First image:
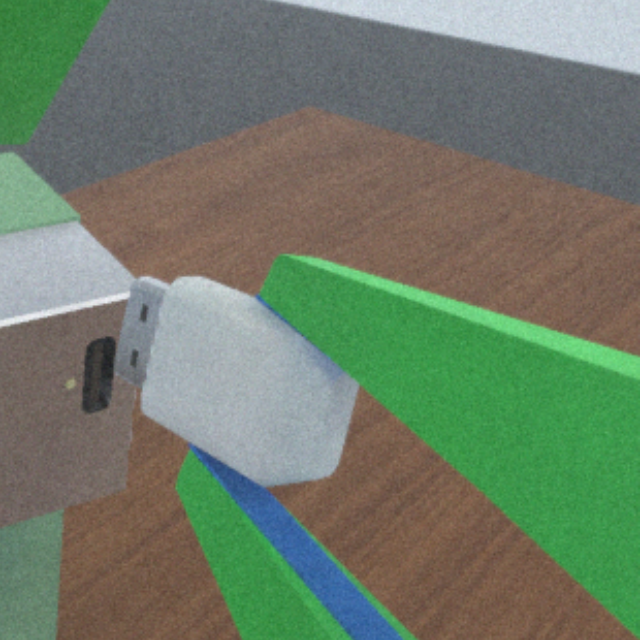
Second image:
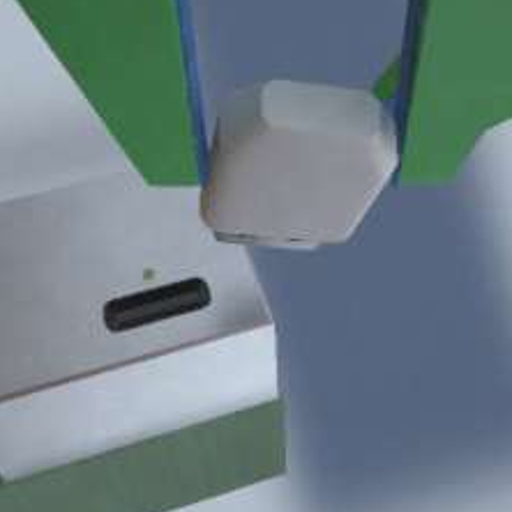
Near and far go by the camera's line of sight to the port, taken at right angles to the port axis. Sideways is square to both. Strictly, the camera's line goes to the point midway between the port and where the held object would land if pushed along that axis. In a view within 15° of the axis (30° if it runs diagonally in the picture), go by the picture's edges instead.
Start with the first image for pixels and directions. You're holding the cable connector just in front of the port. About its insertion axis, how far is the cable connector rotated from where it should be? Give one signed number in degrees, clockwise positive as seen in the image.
+17.4°

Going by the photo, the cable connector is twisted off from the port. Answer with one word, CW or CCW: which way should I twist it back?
CCW

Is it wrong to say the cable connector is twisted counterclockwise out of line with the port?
Yes

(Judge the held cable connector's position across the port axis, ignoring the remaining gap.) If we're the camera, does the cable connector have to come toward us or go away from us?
away from us

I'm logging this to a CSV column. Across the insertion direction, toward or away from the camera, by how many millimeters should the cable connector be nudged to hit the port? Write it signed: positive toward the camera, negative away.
-16

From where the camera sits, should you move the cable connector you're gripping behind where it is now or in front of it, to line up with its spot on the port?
Behind

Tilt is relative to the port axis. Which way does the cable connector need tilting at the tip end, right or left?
Right

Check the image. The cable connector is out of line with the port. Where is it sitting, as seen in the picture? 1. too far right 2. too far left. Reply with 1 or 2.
1
